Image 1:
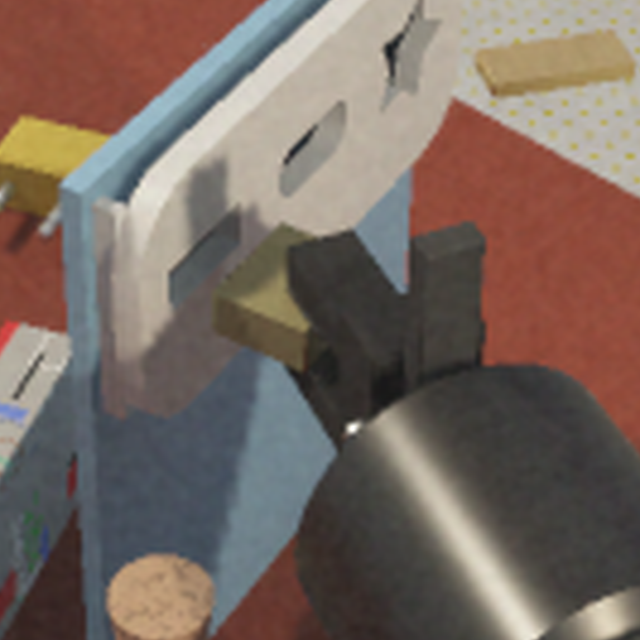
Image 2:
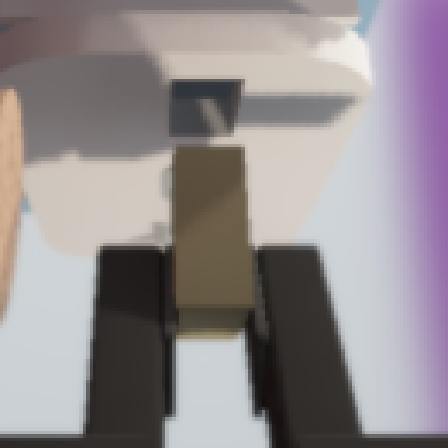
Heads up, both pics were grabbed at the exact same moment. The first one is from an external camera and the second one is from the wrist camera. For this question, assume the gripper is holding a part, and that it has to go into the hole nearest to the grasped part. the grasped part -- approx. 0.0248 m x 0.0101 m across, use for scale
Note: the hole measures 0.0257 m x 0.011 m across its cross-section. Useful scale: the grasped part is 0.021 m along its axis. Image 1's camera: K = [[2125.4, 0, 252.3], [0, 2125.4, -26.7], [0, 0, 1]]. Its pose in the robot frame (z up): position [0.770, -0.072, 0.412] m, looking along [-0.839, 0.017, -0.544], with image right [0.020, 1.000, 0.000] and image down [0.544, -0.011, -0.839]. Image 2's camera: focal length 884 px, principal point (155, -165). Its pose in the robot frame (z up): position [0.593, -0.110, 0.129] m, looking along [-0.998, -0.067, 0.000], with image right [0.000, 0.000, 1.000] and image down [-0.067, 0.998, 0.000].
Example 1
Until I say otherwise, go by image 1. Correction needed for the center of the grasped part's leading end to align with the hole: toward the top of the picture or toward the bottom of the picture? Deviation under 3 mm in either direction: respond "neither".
neither
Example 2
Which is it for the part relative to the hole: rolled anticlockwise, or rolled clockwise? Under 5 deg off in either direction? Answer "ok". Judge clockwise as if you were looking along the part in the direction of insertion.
ok
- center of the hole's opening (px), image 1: (206, 257)
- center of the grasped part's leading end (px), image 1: (246, 275)
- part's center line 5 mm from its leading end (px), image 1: (267, 284)
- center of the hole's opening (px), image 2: (203, 110)
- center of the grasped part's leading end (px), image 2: (205, 169)
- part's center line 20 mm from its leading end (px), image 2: (209, 315)
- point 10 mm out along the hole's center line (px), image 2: (206, 173)
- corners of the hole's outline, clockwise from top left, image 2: (170, 79), (244, 79), (232, 136), (168, 136)
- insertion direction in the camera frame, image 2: [0.00, -0.79, 0.61]
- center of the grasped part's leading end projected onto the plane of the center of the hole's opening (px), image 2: (202, 109)
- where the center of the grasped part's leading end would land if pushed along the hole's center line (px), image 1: (205, 258)
